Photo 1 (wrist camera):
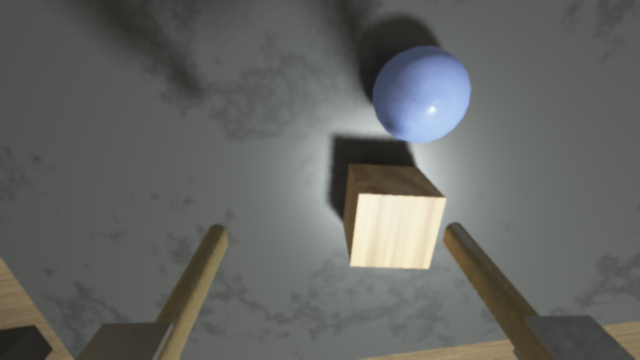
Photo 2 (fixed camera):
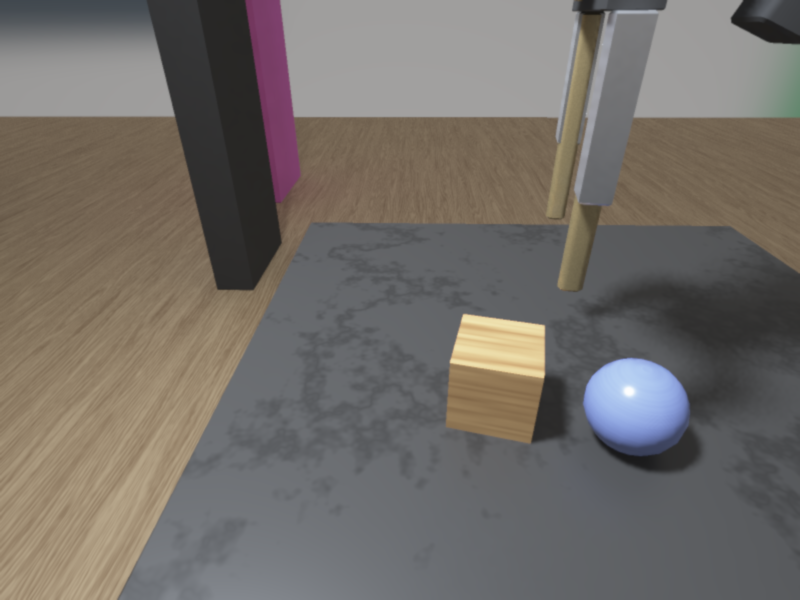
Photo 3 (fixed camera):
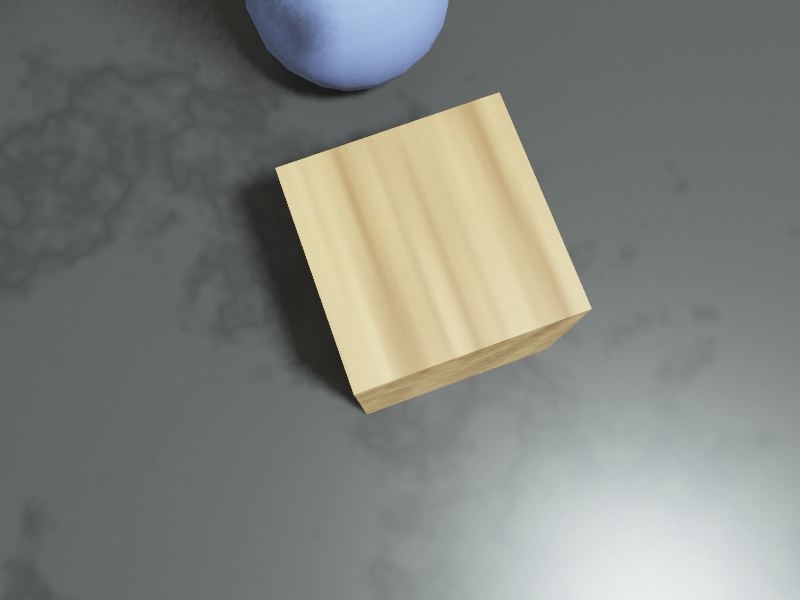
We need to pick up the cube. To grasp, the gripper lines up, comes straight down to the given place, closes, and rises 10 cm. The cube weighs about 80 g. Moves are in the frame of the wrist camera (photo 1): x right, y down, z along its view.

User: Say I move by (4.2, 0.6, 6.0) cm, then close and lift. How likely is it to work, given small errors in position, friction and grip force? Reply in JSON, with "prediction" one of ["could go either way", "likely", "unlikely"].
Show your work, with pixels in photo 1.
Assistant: Open fingertips: (325, 227) and (471, 226)
Their height above the table: 4.5 cm
Way in: clear.
The fingers overlap it by 0.6 cm from their tips.
Width at the pads: 5.0 cm
Once gripped, the pads press on it head-on.
Weight: about 80 g
Center of mass: (386, 213), 0.1 cm horizontally from the middle of where it's gripped
The pads can hold that.
Answer: {"prediction": "likely"}

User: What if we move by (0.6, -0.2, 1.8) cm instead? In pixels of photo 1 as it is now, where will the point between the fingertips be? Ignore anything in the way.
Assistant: (346, 222)

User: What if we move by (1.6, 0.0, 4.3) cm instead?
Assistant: (360, 220)

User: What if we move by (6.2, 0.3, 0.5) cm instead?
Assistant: (473, 238)

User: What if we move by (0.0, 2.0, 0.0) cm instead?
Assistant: (336, 280)
